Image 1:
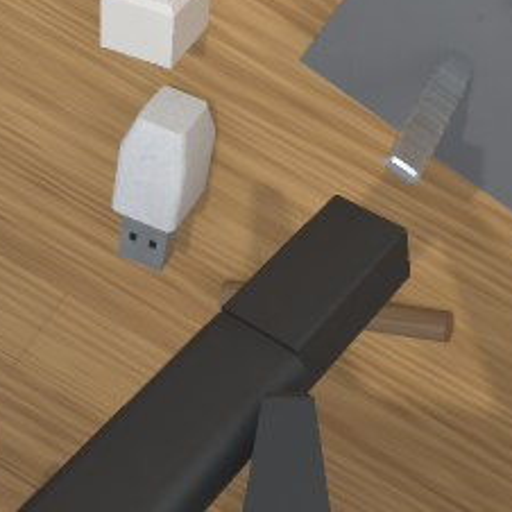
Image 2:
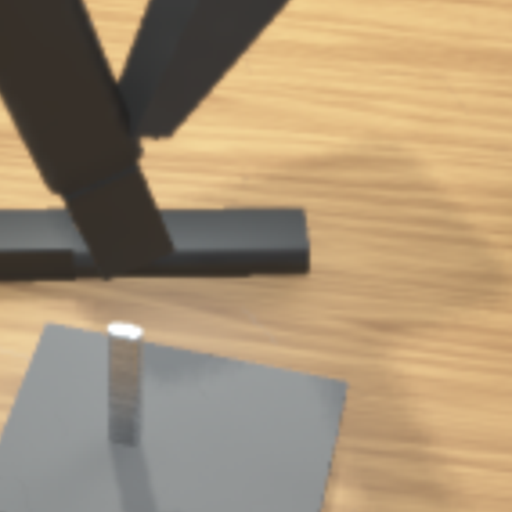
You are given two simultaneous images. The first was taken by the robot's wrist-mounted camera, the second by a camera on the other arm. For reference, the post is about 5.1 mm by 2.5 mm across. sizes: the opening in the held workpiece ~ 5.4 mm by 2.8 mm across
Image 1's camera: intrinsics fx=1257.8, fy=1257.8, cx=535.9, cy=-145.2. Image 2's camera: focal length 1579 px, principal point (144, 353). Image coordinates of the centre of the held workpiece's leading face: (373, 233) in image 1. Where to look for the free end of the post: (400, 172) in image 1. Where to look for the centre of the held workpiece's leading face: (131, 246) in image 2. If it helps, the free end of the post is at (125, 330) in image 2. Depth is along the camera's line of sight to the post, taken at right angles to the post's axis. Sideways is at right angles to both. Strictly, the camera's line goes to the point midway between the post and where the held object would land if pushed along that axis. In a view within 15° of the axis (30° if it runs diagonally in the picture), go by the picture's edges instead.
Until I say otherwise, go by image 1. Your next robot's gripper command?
Tilt the held workpiece's back end 14° right and 11° to the near side, pivoting on its leading end. Twist it 32° clockwise, as seen from its back end. Move the held workpiece 1 mm left and 3 mm to the far side. Then slide it straight on.
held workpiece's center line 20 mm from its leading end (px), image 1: (252, 362)
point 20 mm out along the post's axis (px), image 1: (338, 290)
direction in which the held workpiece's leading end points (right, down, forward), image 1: [0.53, -0.44, 0.73]
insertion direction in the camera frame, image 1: [0.25, -0.43, 0.87]
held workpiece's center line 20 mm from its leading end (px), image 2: (89, 155)
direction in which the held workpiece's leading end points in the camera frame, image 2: [0.25, 0.50, 0.83]
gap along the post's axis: 13 mm
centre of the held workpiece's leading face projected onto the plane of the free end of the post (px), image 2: (131, 314)
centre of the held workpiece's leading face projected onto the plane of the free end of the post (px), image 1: (412, 158)
